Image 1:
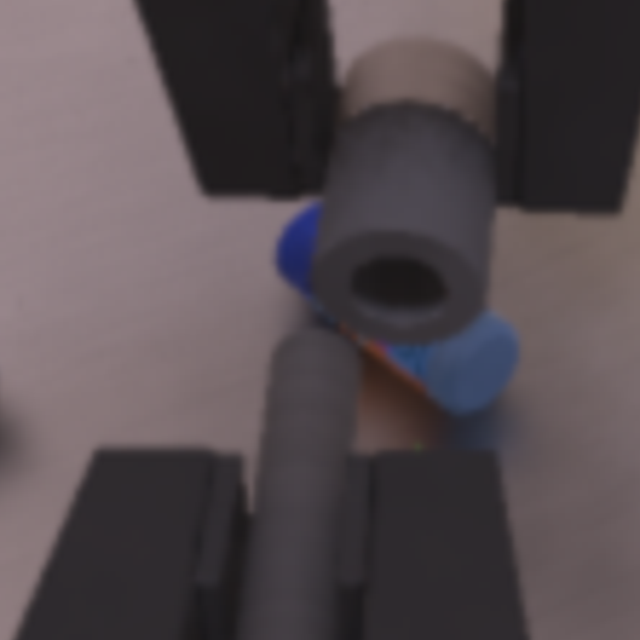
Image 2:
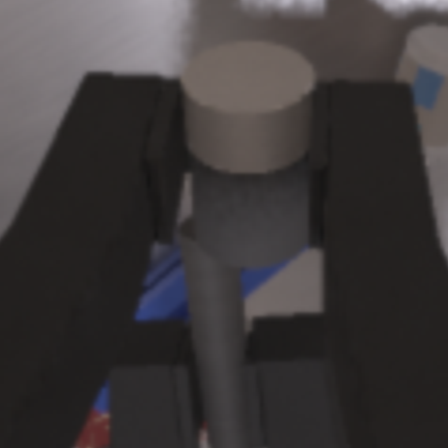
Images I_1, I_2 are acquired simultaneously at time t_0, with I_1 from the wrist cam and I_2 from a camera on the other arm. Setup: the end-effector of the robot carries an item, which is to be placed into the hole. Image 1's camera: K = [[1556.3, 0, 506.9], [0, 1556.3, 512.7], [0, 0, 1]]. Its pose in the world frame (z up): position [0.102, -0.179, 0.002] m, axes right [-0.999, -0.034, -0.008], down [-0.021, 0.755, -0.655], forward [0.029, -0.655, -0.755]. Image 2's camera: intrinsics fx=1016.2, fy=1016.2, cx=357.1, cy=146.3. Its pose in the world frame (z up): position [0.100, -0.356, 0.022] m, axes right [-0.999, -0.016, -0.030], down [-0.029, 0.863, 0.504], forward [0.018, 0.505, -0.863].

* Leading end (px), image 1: (315, 364)
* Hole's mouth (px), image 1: (398, 291)
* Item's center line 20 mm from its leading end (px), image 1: (299, 528)
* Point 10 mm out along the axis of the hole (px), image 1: (387, 381)
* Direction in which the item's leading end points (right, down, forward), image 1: [-0.03, -0.71, 0.71]
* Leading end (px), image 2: (206, 225)
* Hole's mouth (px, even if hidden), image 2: (254, 229)
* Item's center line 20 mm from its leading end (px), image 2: (221, 344)
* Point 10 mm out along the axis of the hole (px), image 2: (256, 284)
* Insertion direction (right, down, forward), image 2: [0.03, -0.80, -0.60]
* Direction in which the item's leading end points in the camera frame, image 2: [-0.04, -0.90, -0.44]
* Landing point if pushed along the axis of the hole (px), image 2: (204, 202)
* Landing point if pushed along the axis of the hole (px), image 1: (321, 327)
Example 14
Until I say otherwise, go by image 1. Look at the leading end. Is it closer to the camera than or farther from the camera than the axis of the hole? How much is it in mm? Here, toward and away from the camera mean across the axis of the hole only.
6 mm farther
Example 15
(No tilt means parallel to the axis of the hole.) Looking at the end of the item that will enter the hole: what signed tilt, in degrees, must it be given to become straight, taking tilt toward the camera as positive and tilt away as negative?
11°
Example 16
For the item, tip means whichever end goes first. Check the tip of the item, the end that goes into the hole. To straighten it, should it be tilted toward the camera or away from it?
Toward the camera
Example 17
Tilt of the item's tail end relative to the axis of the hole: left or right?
Right
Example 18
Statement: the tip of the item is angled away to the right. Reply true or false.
false
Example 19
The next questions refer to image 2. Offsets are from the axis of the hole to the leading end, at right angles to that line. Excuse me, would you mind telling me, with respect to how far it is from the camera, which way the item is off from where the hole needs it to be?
Too far from the camera
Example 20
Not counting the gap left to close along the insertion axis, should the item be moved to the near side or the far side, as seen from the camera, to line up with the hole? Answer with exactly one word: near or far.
near
